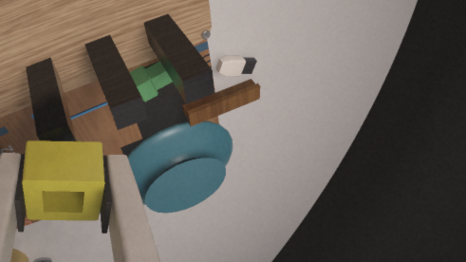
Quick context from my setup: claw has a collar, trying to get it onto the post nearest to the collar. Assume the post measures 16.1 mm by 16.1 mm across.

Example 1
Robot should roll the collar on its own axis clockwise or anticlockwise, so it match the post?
anticlockwise
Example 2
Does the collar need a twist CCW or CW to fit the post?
It needs a 20° twist CCW.
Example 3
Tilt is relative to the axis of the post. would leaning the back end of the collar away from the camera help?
no
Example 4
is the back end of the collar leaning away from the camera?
yes
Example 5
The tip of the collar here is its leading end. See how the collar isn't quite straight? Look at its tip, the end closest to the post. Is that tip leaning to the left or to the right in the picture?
Right
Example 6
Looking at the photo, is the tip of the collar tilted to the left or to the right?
To the right.
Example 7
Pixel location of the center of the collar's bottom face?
[63, 164]
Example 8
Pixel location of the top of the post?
[57, 140]
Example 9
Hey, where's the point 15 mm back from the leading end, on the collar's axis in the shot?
[63, 190]
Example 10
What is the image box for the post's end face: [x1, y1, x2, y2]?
[36, 124, 78, 155]
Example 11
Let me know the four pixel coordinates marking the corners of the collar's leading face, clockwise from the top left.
[25, 140], [102, 141], [96, 184], [30, 183]
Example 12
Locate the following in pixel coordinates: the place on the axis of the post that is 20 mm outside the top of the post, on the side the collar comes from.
[64, 171]
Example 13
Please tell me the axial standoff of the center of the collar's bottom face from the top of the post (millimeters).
15.4
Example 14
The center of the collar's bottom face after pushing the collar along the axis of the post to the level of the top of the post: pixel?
[58, 140]
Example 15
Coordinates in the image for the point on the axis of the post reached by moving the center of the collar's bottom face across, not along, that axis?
[63, 163]
